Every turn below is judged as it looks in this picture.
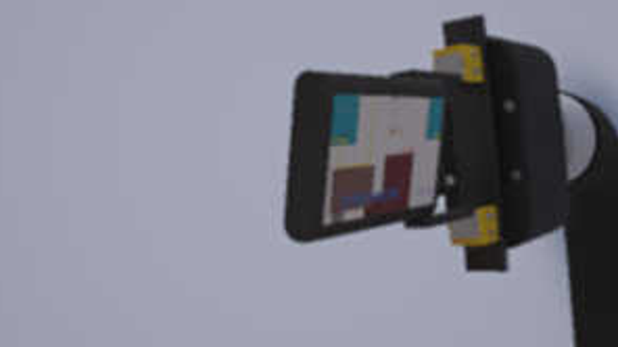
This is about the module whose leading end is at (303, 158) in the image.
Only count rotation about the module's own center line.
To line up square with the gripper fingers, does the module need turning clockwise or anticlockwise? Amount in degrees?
Anticlockwise, 13.0°
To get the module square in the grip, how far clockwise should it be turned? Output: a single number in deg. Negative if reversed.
-13.0
